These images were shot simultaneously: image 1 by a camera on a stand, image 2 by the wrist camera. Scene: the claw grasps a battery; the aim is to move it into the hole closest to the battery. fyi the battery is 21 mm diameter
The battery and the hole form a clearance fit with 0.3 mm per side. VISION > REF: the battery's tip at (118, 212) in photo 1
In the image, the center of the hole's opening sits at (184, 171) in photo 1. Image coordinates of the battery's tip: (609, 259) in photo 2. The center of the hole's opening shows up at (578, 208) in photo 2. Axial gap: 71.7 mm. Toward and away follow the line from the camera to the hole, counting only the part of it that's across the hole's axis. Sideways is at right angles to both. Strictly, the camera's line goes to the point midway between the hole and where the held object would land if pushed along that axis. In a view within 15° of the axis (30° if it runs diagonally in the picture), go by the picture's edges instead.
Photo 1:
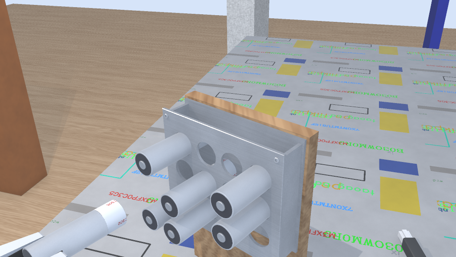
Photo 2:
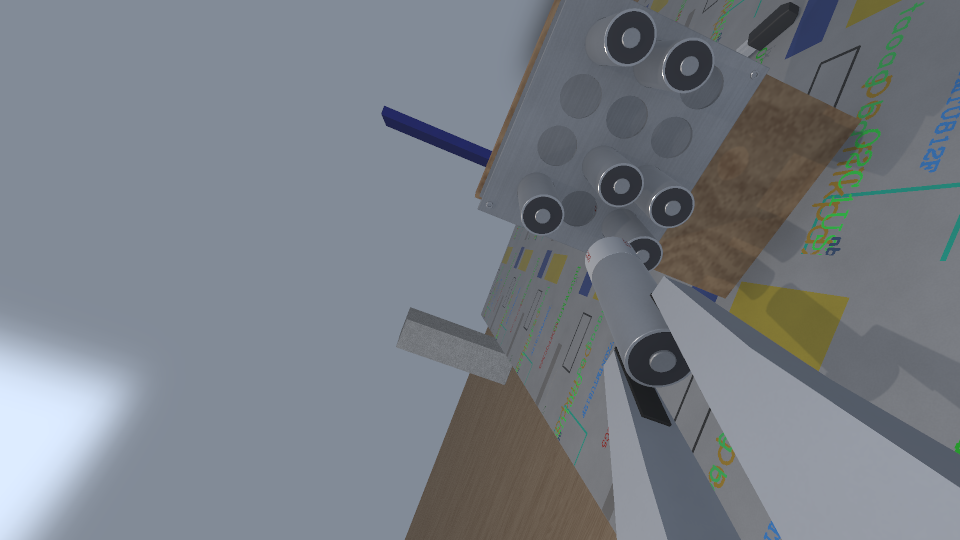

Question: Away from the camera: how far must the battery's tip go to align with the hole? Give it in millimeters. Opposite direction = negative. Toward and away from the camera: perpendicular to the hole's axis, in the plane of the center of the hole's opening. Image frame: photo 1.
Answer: 0.2
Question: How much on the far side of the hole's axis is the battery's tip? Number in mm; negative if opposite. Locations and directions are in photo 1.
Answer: -0.2
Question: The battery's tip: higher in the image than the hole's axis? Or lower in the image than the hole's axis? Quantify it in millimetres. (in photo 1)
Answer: Lower, 1.7 mm
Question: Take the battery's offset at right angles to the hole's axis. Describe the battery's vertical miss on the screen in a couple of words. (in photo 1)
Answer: Too far down
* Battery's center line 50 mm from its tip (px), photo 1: (58, 246)
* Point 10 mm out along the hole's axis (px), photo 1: (176, 175)
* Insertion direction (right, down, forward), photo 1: [0.65, -0.35, 0.67]
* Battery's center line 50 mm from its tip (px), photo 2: (642, 321)
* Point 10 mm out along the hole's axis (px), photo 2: (581, 214)
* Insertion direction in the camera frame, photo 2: [0.04, -0.44, 0.90]
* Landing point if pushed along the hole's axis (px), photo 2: (581, 207)
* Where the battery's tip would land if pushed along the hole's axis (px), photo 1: (185, 172)
